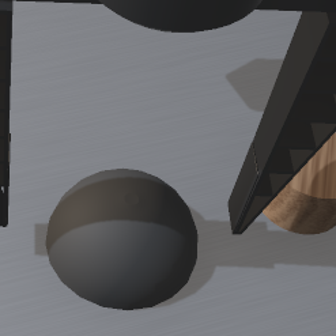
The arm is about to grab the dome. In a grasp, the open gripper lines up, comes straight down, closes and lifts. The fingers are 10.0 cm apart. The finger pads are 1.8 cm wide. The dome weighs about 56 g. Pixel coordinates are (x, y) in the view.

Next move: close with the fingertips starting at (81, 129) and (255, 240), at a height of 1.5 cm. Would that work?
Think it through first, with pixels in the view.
Way in: clear.
The fingers overlap it by 1.1 cm from their tips.
They meet a corner or a slope.
That's too steep for friction to hold.
Answer: No
